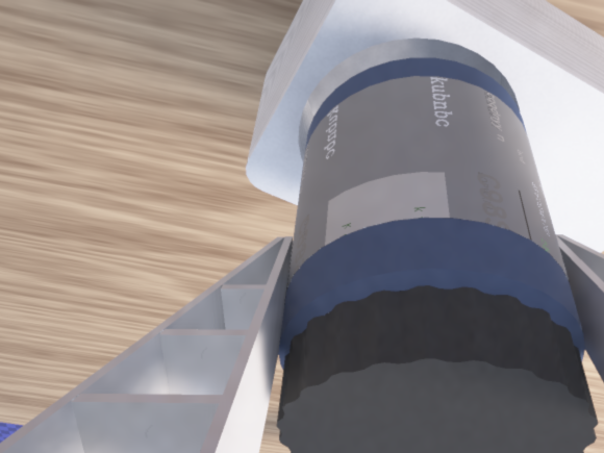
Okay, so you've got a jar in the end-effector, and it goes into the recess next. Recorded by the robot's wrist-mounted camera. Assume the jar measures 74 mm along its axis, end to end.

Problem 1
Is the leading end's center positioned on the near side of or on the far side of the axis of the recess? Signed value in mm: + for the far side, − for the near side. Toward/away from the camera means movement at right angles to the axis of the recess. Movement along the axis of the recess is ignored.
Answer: -2

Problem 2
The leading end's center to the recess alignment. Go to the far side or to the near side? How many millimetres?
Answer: 2 mm to the far side

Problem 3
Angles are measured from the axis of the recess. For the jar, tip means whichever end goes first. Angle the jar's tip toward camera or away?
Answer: away

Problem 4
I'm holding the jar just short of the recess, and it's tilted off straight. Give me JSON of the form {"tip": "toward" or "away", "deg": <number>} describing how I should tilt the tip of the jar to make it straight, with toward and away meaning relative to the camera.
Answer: {"tip": "away", "deg": 2}

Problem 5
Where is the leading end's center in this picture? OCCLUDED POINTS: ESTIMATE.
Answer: (412, 150)

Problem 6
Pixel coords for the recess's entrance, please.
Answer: (407, 142)

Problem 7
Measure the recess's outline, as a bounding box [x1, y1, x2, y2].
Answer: [298, 39, 520, 221]

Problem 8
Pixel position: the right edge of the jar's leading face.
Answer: (514, 139)

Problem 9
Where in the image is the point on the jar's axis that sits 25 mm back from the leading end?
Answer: (417, 223)

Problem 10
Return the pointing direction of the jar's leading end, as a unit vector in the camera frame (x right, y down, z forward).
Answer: [0.06, -0.74, 0.67]

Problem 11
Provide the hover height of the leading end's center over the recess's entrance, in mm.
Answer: 6

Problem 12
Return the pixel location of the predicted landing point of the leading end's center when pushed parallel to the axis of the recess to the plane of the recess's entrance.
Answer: (411, 137)

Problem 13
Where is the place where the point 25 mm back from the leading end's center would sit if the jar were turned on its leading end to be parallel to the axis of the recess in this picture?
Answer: (420, 221)

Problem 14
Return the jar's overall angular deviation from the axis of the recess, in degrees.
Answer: 2
